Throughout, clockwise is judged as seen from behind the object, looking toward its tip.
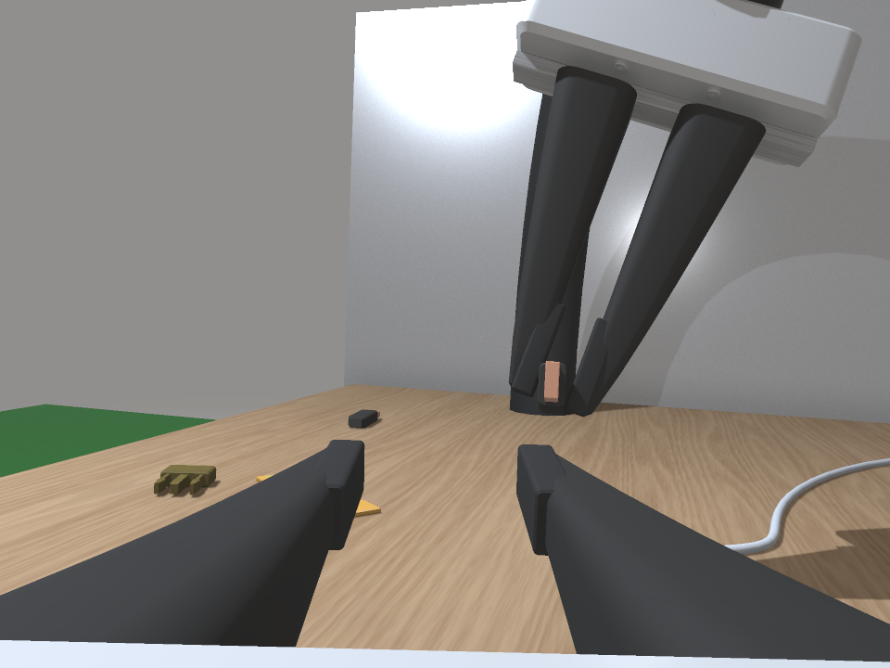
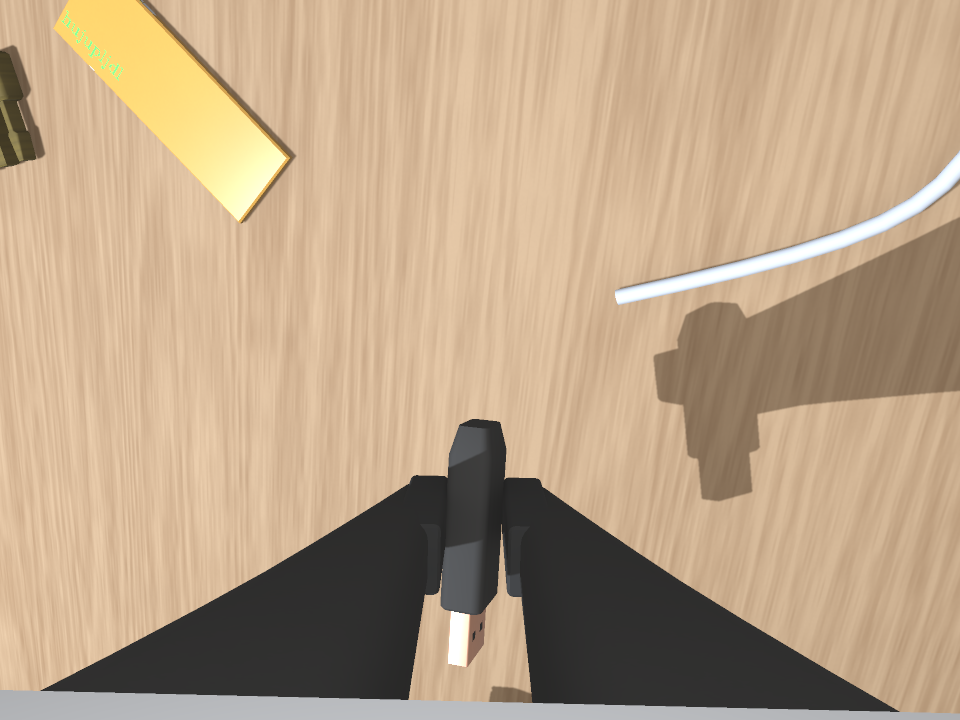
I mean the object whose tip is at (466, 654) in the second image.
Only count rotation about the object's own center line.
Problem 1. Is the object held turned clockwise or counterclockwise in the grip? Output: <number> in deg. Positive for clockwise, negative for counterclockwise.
17.1
